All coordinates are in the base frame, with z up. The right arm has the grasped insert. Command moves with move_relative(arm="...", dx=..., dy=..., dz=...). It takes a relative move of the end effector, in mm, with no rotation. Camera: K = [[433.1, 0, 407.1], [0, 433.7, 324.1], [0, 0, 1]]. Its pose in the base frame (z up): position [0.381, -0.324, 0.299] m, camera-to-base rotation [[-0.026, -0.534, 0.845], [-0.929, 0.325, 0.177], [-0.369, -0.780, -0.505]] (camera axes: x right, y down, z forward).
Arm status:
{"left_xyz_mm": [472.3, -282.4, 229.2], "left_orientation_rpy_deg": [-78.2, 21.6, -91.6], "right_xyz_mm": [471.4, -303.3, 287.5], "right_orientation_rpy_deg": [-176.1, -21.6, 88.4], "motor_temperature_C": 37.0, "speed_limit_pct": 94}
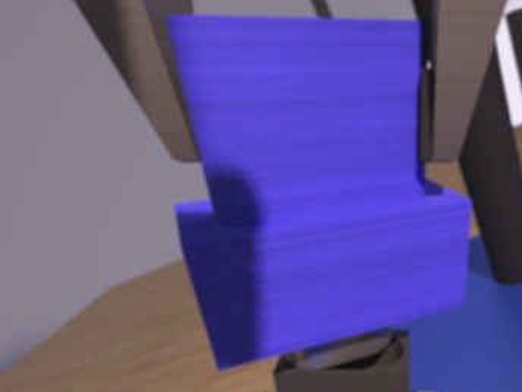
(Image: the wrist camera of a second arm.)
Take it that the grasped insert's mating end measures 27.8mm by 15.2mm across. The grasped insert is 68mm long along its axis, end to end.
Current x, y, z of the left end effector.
[472.3, -282.4, 229.2]
